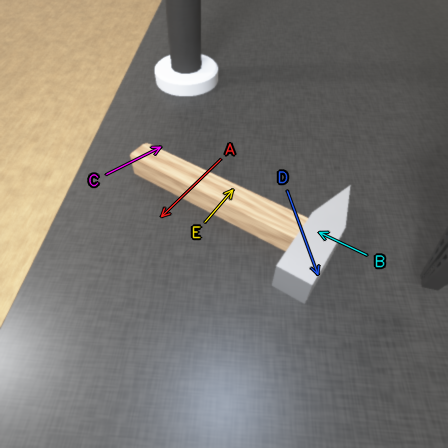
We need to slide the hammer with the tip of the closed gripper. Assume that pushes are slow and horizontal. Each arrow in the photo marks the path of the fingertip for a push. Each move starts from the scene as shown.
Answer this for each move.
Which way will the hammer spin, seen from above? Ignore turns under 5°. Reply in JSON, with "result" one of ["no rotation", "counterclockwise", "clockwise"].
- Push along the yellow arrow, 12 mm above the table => {"result": "clockwise"}
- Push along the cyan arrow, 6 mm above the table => {"result": "counterclockwise"}
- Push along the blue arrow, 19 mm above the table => {"result": "counterclockwise"}
